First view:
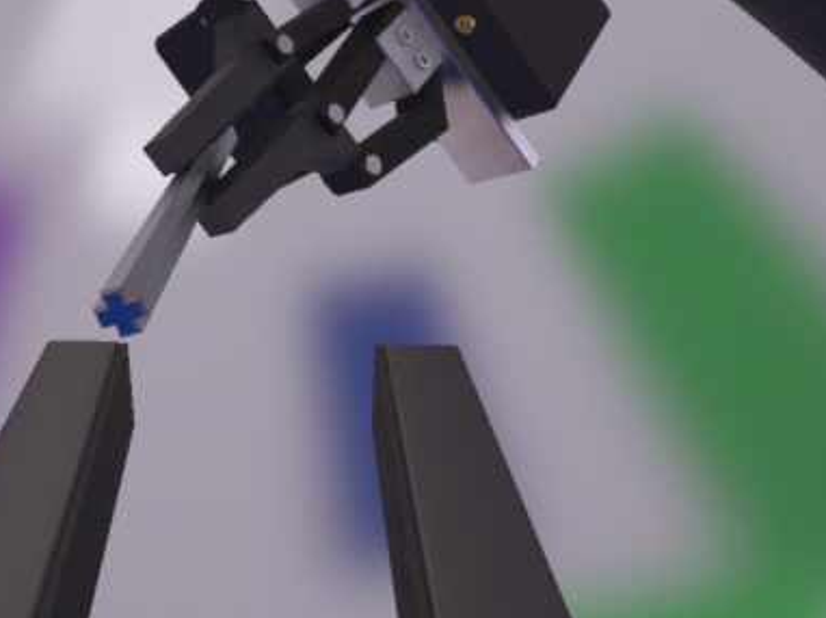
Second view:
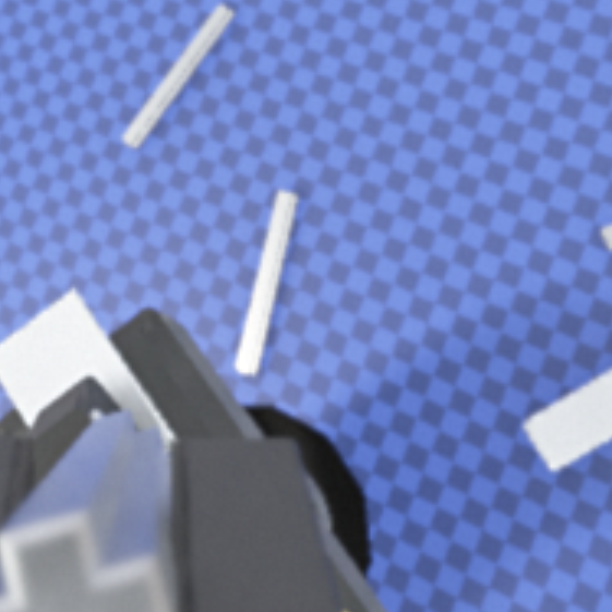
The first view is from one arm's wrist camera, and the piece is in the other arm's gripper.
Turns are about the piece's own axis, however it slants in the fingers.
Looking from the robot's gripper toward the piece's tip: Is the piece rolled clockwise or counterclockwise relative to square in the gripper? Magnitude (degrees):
counterclockwise, 15°
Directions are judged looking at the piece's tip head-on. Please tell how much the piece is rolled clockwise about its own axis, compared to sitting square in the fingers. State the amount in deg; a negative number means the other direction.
15
